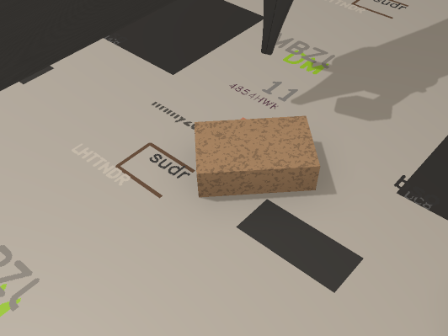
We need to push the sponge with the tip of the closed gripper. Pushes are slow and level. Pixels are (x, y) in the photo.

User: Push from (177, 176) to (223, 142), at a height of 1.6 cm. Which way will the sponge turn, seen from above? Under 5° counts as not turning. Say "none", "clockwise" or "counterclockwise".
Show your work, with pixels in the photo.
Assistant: In the photo, it goes mostly right.
The center of mass is at (253, 155).
The push's line passes above the center of mass.
Pushing right, above the center of mass, turns it clockwise.
Answer: clockwise
